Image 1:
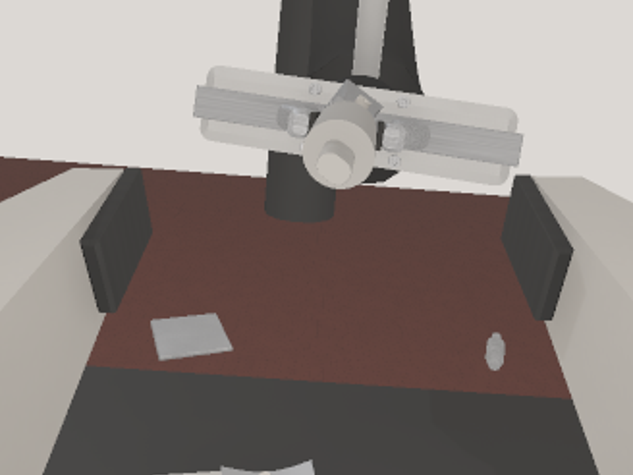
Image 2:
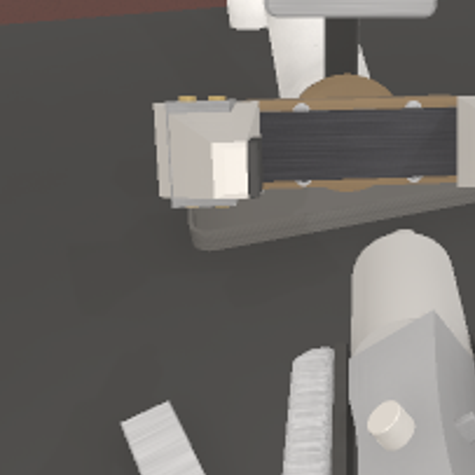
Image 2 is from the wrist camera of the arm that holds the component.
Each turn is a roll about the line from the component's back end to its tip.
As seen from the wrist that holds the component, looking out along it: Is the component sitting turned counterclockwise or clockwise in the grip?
Counterclockwise
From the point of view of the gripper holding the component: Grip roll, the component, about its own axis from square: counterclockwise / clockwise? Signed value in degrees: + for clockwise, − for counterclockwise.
-29.5
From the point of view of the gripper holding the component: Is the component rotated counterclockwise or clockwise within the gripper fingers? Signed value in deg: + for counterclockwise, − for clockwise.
+29.5
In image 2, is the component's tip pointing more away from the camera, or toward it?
Away
